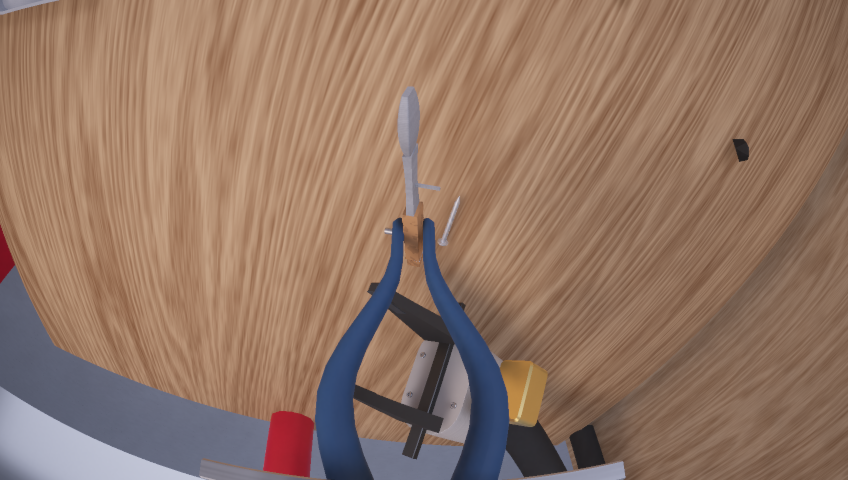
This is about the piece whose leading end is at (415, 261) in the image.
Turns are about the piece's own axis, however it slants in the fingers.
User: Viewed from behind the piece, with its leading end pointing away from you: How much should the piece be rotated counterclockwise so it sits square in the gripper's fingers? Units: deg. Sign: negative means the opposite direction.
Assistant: +15
